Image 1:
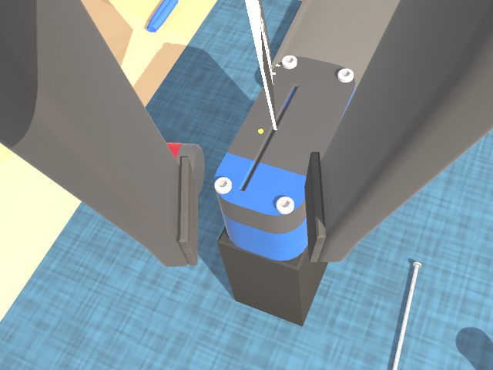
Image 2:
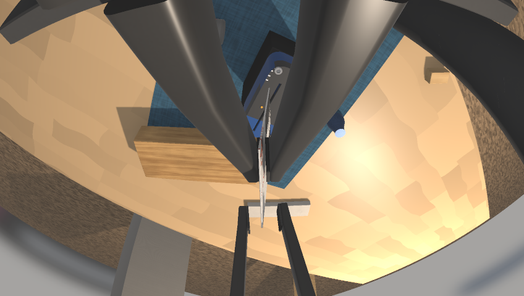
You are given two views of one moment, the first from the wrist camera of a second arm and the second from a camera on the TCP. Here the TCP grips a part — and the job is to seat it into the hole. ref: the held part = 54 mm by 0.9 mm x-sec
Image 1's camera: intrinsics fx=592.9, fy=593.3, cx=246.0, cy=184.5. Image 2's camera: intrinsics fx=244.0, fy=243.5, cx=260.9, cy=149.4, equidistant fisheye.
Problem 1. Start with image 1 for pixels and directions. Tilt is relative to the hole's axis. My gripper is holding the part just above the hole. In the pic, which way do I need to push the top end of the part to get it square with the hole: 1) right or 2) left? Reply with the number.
1
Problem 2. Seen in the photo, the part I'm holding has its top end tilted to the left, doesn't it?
Yes
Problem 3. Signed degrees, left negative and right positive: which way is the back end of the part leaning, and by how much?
-5°
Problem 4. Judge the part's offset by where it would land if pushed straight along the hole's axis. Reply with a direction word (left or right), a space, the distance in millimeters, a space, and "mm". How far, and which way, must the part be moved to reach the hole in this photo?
left 2.5 mm
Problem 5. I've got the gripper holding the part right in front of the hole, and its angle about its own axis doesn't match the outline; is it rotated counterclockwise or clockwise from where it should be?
It's rotated 27° counterclockwise from where it should be.
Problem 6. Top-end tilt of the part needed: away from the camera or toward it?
The top end needs tilting 10° toward the camera.
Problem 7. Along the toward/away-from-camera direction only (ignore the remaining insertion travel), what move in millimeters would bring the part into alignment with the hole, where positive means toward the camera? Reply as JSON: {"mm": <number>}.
{"mm": 4.9}
